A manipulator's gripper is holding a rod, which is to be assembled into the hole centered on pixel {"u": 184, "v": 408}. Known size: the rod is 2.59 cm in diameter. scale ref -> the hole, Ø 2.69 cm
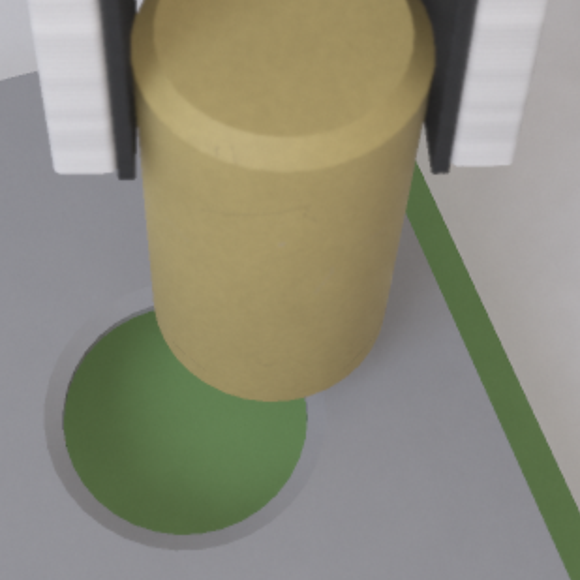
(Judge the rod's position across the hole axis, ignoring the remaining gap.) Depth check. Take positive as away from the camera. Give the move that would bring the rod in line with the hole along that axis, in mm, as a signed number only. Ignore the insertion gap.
-11.9

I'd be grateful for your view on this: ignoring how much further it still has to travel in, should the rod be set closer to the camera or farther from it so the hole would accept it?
closer

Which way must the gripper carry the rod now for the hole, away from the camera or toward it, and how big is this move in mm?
Toward the camera, 11.9 mm.

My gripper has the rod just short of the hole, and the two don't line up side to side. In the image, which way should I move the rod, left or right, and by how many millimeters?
Left, 9.4 mm
